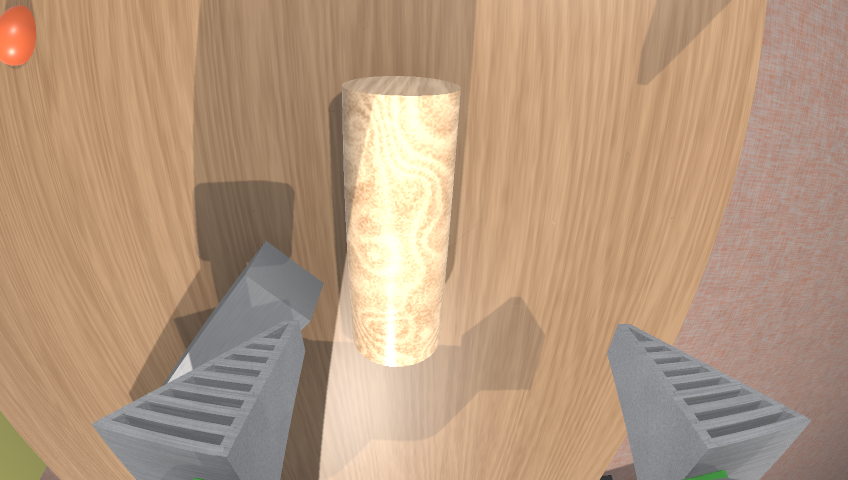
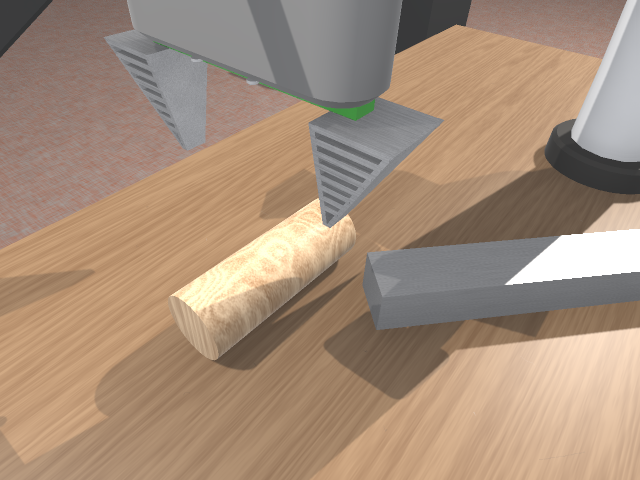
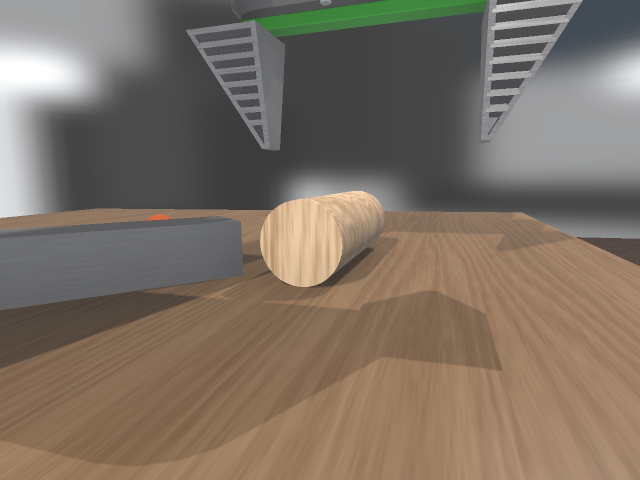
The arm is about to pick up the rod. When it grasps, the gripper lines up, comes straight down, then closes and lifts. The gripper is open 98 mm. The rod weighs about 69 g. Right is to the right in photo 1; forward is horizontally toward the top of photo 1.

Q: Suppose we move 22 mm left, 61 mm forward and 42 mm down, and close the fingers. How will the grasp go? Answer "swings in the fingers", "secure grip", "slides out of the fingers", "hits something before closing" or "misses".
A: secure grip

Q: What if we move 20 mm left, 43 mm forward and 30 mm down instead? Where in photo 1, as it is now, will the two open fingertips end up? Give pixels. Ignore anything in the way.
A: (250, 170) and (554, 174)

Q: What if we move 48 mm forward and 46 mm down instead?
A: (316, 138) and (595, 147)

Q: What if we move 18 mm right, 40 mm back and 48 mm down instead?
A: (380, 331) and (592, 331)

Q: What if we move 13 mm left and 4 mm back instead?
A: (265, 342) and (572, 349)

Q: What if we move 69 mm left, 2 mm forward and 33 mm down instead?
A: (167, 267) and (402, 276)

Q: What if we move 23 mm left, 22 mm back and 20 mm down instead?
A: (267, 341) and (524, 349)

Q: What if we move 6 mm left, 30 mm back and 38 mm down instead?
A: (322, 326) and (554, 330)

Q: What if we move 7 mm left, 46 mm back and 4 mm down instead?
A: (307, 412) and (559, 416)
